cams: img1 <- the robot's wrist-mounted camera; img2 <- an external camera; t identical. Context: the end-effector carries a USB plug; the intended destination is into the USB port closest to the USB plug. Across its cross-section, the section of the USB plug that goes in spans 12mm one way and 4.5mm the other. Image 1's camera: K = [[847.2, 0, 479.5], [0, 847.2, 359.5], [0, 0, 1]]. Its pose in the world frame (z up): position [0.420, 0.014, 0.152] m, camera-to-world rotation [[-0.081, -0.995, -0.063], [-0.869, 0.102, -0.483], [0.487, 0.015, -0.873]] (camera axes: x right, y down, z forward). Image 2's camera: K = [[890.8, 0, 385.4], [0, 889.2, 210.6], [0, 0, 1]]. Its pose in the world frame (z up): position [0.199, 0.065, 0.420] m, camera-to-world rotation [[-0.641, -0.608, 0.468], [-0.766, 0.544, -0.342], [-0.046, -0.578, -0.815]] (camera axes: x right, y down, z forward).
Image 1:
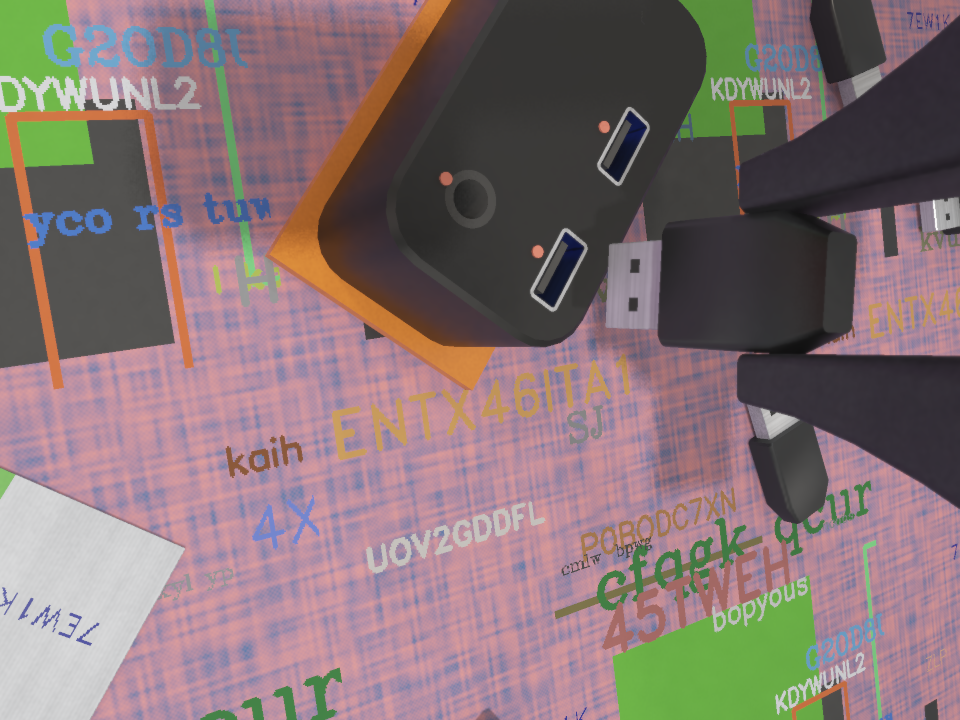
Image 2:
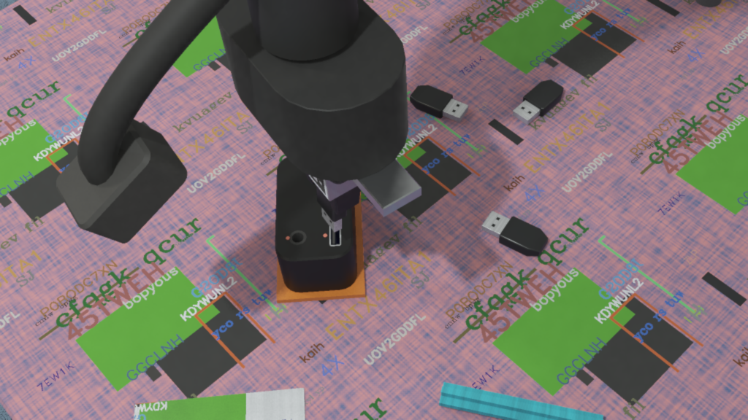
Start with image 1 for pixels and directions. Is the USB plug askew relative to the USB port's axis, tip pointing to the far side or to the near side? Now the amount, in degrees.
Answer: Near side, 4 degrees

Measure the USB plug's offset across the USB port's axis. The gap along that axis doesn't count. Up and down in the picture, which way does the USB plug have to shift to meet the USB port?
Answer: Up

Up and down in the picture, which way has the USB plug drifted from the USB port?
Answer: Down

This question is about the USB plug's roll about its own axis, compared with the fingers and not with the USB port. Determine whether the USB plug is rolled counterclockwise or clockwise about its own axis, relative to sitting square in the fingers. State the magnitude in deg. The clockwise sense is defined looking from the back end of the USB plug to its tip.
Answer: 0 degrees

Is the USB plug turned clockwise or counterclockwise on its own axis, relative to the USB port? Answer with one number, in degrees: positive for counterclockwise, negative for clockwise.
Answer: 31

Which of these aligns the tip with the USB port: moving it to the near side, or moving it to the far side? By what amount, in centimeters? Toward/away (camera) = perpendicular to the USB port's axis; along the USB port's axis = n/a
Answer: Far side, 0.3 cm

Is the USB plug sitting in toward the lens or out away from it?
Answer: in

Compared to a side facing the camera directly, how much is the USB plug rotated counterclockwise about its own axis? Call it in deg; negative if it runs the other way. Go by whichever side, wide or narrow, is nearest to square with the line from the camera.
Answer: -4
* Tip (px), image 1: [617, 286]
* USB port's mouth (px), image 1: [559, 269]
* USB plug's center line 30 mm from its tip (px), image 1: [796, 283]
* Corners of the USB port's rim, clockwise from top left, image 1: [565, 230], [585, 247], [553, 308], [532, 292]
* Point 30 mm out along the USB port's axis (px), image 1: [686, 252]
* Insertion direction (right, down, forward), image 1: [-0.49, -0.02, 0.87]
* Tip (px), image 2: [331, 222]
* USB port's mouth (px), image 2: [335, 235]
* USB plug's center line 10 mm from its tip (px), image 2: [331, 210]
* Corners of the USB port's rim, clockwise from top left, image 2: [330, 225], [339, 225], [340, 244], [330, 245]
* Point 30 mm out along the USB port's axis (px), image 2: [329, 201]
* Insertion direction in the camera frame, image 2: [0.05, 0.58, 0.81]
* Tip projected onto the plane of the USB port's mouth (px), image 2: [335, 242]
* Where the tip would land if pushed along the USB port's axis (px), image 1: [546, 293]
